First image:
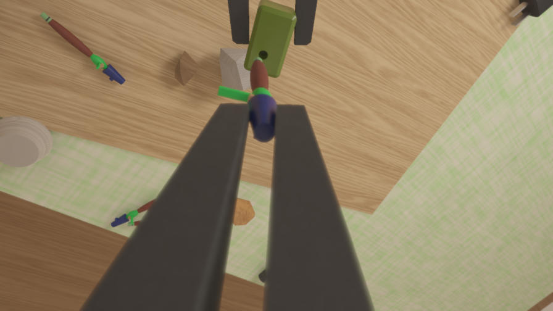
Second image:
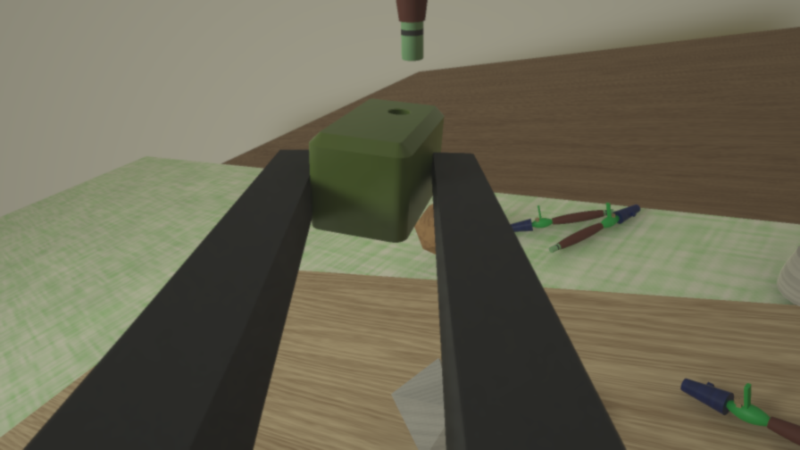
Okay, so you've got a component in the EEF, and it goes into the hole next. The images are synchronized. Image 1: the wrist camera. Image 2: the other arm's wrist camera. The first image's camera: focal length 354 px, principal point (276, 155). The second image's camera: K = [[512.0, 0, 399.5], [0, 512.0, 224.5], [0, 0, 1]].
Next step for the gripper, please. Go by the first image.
Swing the component's rear end 4 degrees left and 4 degrees away from the camera, pivoting on its tip. Shift the component 1.9 mm right. Then slide it straight in.
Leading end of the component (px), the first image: (257, 61)
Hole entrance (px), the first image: (263, 55)
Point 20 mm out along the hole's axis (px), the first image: (261, 70)
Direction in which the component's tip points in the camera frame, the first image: [-0.07, -0.49, 0.87]
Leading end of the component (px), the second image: (412, 58)
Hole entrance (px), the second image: (399, 111)
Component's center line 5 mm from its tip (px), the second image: (412, 27)
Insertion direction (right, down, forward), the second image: [-0.05, 0.89, 0.45]
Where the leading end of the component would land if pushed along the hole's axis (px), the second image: (409, 112)
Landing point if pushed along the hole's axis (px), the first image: (258, 54)
